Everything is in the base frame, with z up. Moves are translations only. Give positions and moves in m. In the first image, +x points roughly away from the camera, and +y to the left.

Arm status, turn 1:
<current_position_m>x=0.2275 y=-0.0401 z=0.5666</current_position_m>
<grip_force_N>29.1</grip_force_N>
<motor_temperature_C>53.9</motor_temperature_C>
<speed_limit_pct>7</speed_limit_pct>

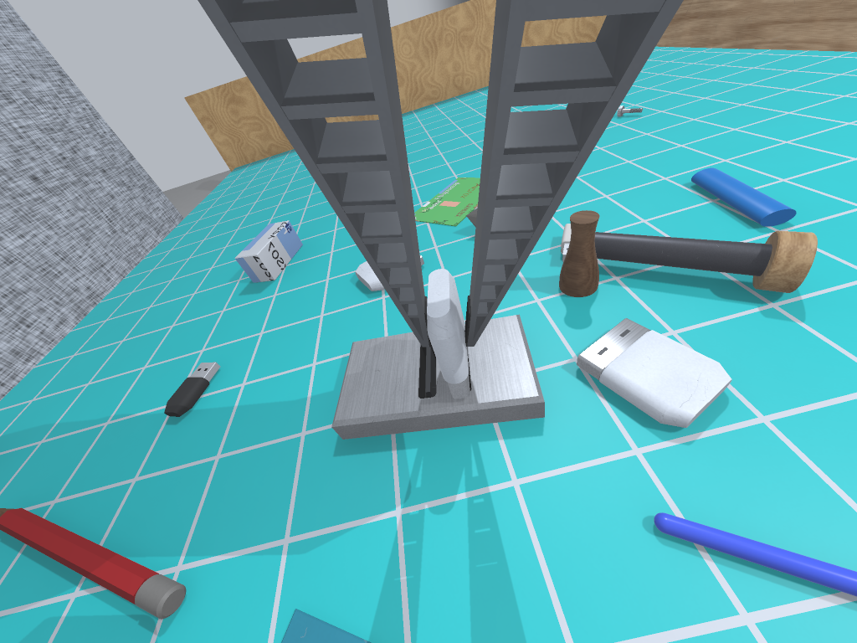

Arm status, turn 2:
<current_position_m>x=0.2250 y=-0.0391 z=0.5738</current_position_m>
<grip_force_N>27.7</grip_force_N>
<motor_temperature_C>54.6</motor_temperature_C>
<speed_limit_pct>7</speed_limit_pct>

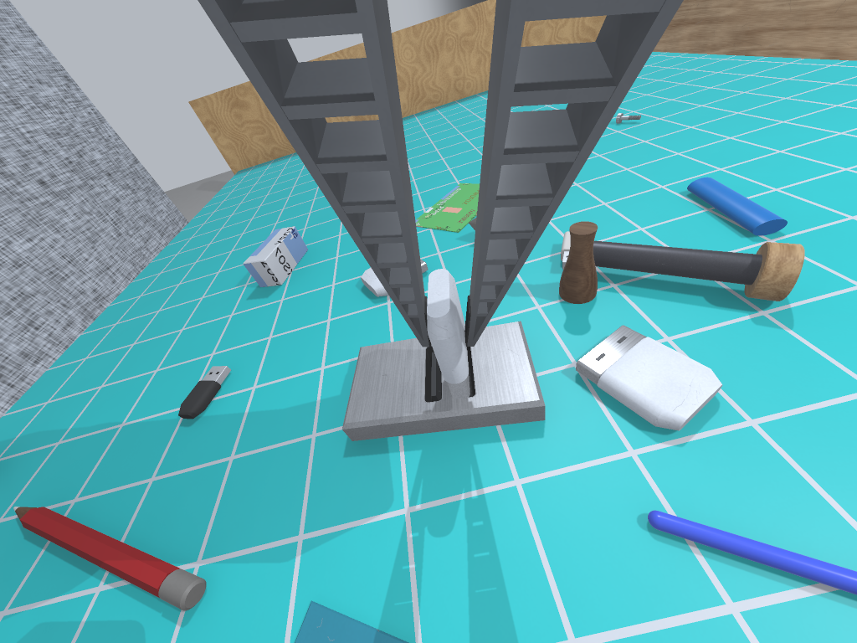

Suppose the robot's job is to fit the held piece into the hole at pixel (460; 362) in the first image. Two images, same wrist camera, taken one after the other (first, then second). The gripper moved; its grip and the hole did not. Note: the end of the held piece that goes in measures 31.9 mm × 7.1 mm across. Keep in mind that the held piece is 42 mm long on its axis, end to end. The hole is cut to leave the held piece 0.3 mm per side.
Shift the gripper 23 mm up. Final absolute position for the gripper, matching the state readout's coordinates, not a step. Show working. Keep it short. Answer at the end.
Now at x=0.2250 y=-0.0391 z=0.5738
Move by x=0.0000 y=0.0000 z=0.0230
x: 0.2250 + 0.0000 = 0.2250
y: -0.0391 + 0.0000 = -0.0391
z: 0.5738 + 0.0230 = 0.5968
Final answer: x=0.2250 y=-0.0391 z=0.5968
